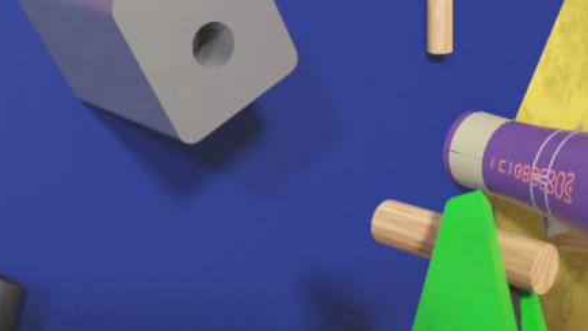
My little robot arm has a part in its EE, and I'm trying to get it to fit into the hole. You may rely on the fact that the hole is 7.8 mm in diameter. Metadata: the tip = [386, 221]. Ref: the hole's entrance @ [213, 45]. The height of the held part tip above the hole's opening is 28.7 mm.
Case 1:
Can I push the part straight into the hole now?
No. Tilt the part's rear end 3.6° down in the image and 3.4° toward the camera, pivoting on its tip. Shift the part 17.7 mm up in the image and 21.9 mm toward the camera. Then slide it straight in.
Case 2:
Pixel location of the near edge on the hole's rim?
[193, 37]
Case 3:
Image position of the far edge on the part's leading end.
[400, 225]
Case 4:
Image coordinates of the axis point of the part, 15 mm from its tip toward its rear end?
[461, 243]
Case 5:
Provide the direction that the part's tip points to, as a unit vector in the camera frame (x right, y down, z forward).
[-0.78, -0.09, 0.62]
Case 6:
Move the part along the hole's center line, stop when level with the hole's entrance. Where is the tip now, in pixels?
[278, 178]
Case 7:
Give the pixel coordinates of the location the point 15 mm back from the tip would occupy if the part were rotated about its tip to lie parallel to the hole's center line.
[456, 249]
